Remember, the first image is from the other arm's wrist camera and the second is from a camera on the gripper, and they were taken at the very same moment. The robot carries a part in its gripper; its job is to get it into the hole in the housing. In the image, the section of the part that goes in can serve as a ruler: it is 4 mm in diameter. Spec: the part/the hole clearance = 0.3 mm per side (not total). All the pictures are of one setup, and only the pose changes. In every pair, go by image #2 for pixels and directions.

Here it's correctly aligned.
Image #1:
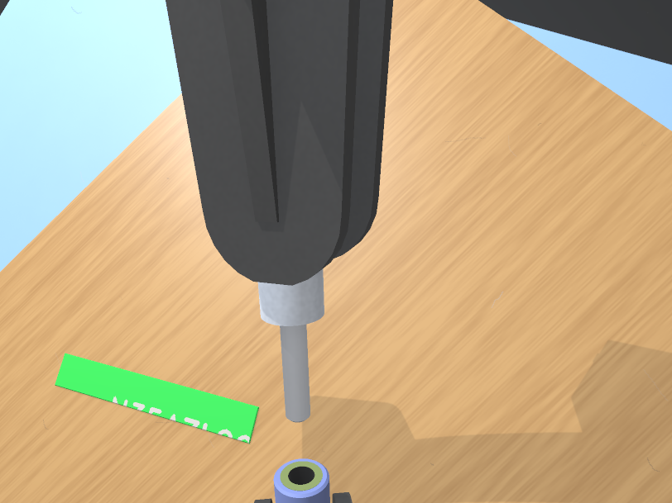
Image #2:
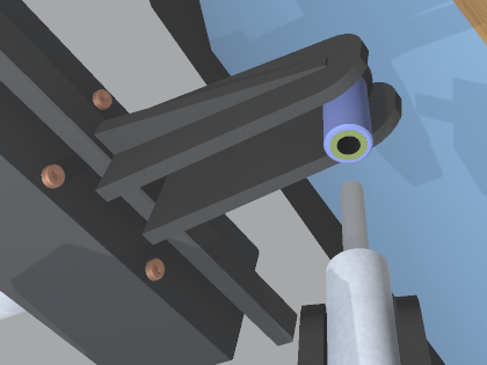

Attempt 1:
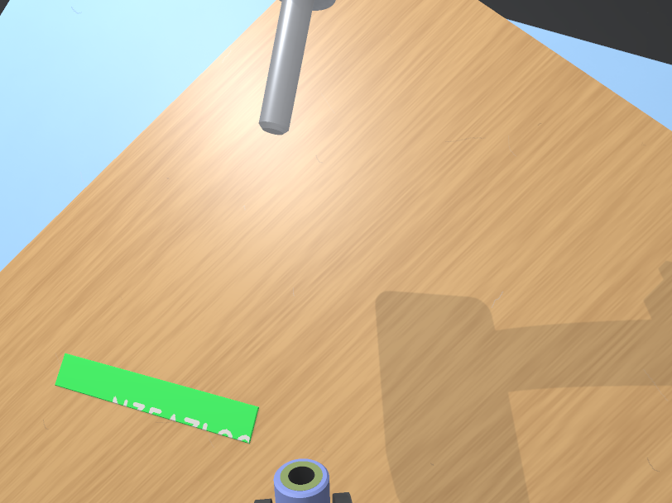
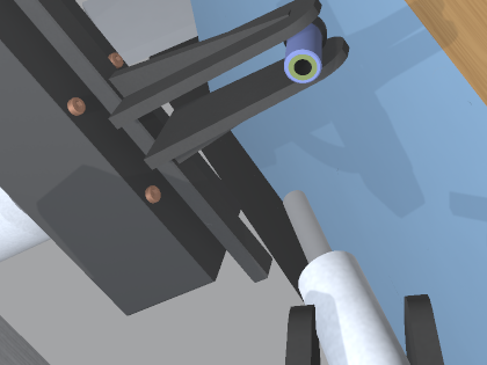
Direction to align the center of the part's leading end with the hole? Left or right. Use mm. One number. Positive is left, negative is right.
0
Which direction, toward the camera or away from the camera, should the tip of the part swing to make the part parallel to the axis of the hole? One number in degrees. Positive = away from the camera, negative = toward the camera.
4.3
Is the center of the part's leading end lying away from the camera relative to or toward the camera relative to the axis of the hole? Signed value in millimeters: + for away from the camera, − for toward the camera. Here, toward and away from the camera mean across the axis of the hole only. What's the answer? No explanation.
-1

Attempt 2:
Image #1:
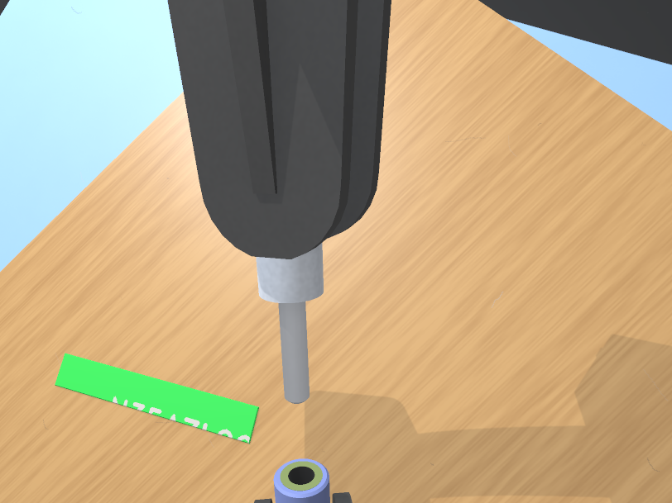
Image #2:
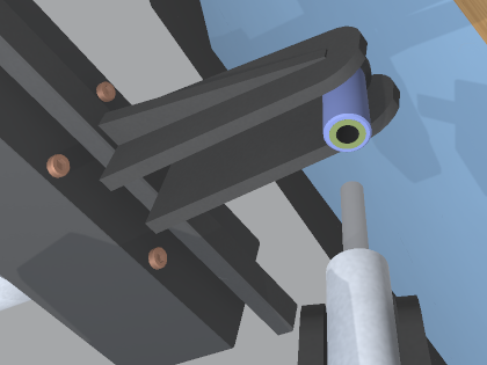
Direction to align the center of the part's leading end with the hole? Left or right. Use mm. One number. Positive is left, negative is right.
0
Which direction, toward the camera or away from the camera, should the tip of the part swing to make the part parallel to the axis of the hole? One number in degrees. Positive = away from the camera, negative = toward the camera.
0.0
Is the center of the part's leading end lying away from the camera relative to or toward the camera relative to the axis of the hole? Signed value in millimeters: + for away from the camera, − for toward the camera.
0

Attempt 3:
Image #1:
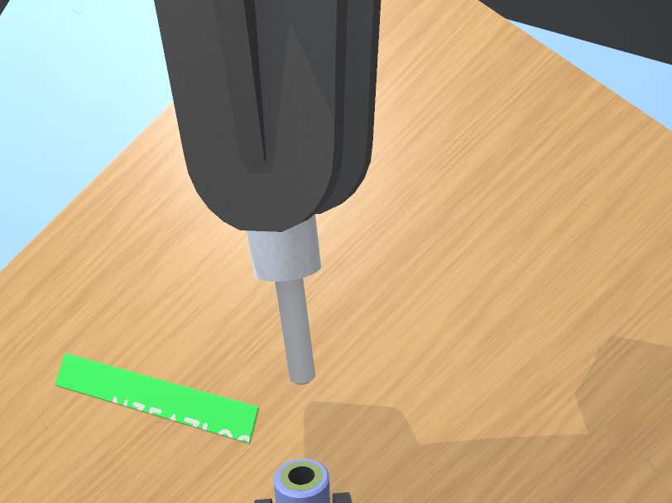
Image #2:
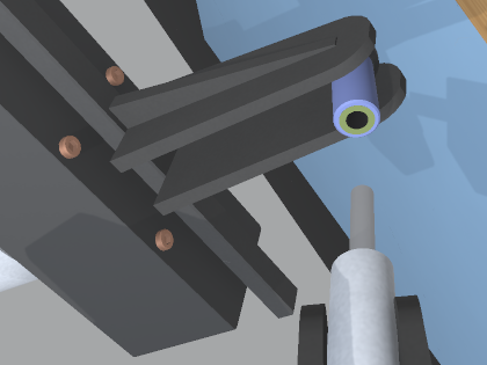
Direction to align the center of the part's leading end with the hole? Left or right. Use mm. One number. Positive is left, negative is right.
0
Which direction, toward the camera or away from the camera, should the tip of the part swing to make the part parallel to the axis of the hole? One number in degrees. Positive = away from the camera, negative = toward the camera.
-3.3
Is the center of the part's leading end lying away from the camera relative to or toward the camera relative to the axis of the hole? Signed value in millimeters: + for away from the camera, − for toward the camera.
1

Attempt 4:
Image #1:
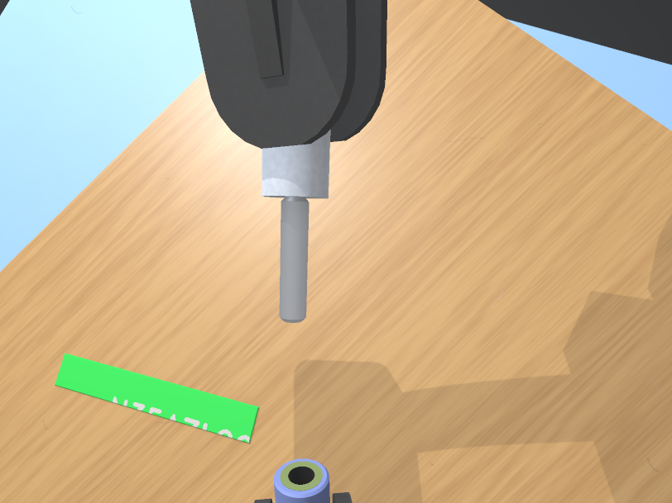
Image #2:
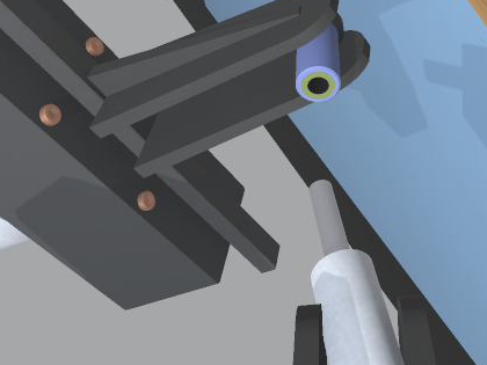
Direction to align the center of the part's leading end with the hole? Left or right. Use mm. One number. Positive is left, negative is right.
0
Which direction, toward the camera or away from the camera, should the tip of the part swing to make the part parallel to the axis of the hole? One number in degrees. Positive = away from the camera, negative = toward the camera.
-1.1
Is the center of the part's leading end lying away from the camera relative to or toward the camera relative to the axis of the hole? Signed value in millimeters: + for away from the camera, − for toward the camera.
0
